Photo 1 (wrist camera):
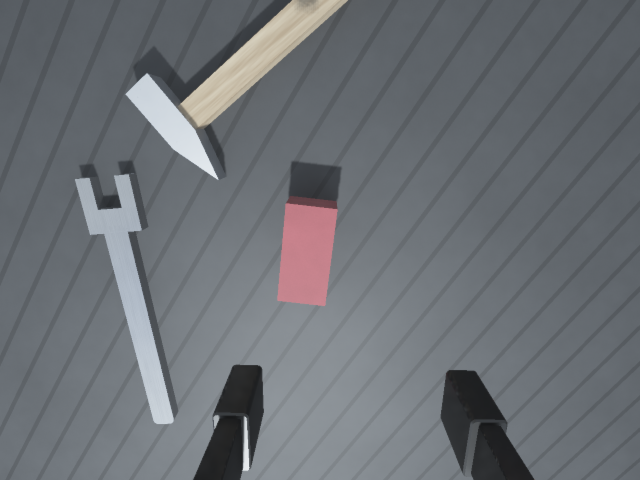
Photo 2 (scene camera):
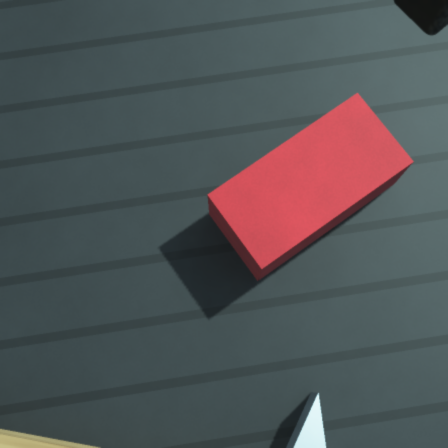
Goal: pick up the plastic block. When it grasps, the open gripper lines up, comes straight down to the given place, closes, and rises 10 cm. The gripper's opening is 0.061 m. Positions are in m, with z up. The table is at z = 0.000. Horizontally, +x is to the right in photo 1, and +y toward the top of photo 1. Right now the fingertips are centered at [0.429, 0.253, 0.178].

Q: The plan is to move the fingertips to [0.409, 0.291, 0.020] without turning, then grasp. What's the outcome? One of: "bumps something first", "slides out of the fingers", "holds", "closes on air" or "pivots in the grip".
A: holds

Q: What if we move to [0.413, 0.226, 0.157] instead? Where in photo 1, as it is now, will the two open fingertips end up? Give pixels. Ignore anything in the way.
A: [236, 409] and [382, 413]

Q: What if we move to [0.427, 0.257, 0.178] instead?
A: [257, 380] and [438, 384]

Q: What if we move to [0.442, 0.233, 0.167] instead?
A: [304, 415] and [464, 419]

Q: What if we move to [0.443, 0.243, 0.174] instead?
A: [304, 405] and [475, 410]

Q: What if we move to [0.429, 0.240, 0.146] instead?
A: [276, 365] and [417, 369]

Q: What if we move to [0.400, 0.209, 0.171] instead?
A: [198, 470] and [353, 474]

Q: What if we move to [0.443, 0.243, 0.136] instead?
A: [310, 347] and [444, 350]

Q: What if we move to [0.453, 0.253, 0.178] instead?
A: [333, 391] and [514, 395]
